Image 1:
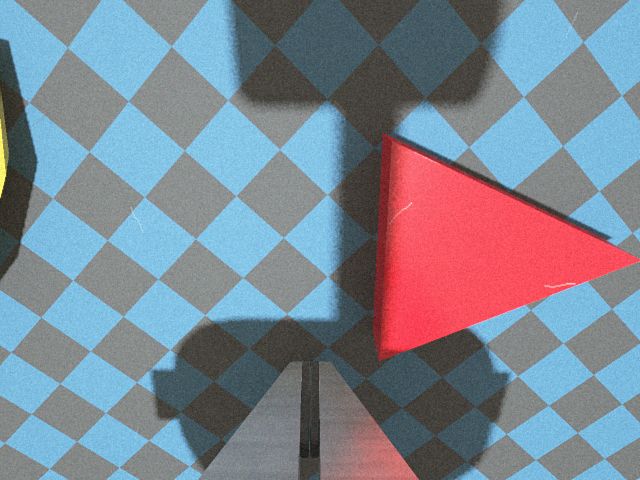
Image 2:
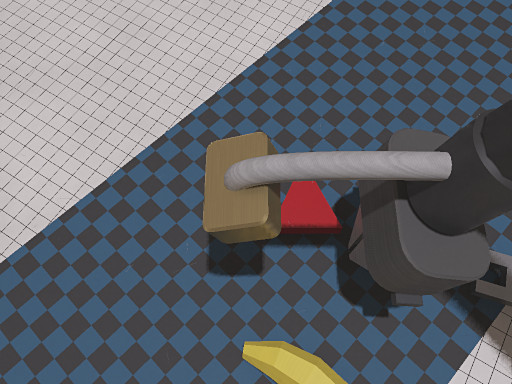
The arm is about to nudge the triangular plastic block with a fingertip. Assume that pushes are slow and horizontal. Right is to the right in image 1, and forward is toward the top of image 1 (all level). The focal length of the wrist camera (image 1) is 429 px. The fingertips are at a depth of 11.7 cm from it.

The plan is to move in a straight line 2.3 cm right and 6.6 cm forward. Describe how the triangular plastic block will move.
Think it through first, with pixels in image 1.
The push goes from [310, 368] to [413, 116].
In image 1, it goes mostly up.
The center of mass is at [461, 250].
The push's line passes left of the center of mass.
Pushing up, left of the center of mass, turns it clockwise.
Answer: It slides, and turns clockwise by about 15° (seen from above).

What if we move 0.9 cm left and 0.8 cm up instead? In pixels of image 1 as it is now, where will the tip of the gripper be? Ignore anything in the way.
[274, 387]

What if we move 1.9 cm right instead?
[380, 367]

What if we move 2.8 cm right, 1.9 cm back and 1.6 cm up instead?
[421, 470]
